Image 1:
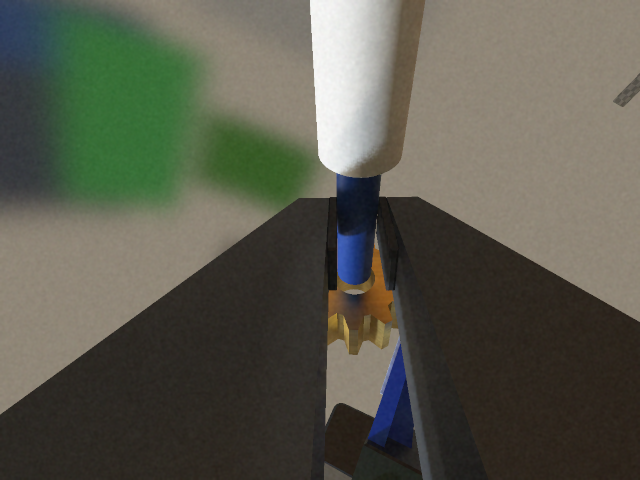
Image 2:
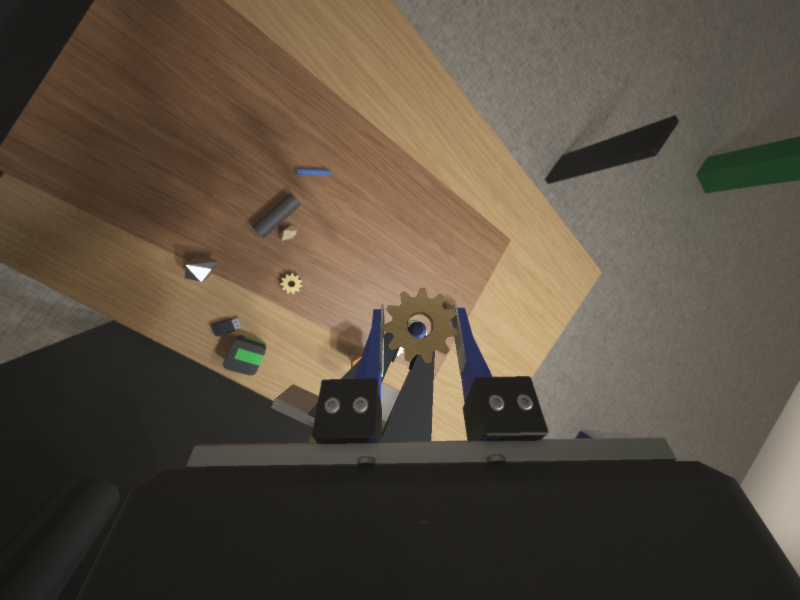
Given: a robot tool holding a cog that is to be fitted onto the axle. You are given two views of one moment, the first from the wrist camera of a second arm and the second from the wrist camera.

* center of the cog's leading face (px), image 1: (354, 277)
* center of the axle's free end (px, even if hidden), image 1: (354, 275)
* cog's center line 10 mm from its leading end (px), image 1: (354, 299)
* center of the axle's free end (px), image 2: (417, 330)
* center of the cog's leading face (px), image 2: (419, 326)
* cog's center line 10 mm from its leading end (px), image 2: (420, 325)
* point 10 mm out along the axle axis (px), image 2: (419, 329)
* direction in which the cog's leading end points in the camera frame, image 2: [0.03, 0.14, 0.99]
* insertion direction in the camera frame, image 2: [0.00, 0.14, 0.99]
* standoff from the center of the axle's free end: 2.8 mm
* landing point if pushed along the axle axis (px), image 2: (418, 326)
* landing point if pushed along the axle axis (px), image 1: (354, 270)
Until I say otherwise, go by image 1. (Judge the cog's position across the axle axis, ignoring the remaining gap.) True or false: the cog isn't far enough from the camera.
False
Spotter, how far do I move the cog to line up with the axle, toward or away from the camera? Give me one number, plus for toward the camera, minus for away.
+1.5 mm
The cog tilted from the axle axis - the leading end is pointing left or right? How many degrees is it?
1 degree left
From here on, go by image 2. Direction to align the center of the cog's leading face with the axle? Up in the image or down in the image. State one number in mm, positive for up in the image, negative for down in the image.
-1.4
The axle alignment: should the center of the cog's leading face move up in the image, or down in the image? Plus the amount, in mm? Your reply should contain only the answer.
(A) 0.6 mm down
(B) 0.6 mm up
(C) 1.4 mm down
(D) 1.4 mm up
C
